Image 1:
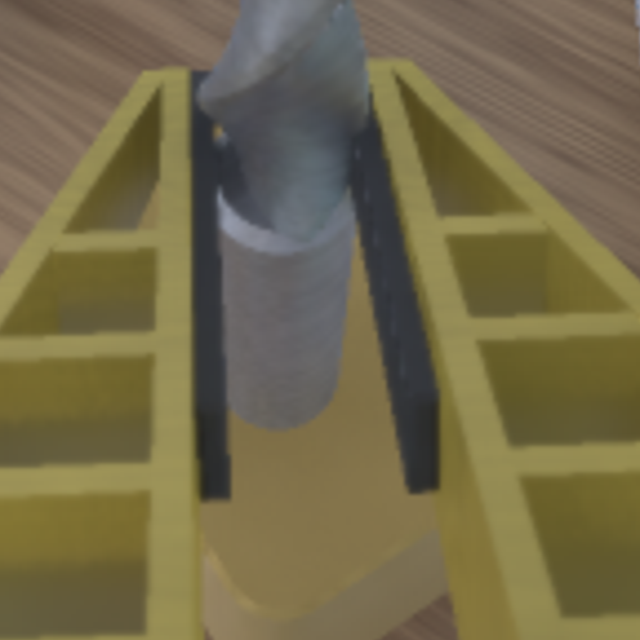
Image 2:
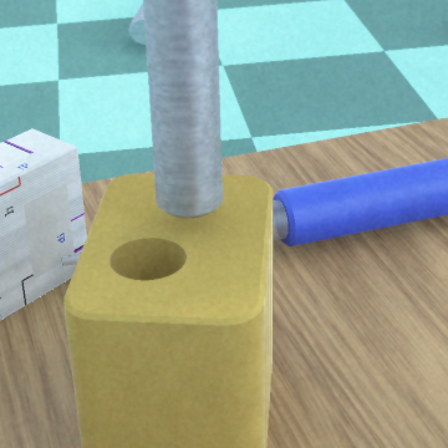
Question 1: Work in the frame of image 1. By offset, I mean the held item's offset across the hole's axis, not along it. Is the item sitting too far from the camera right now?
No

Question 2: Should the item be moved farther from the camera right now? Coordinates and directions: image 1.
Yes

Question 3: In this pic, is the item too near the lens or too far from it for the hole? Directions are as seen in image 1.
Too near

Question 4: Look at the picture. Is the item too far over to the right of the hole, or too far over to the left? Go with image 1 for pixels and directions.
right

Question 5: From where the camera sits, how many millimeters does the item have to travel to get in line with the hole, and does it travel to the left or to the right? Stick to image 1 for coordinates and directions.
1.8 mm, to the left

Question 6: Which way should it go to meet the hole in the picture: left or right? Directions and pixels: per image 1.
Left
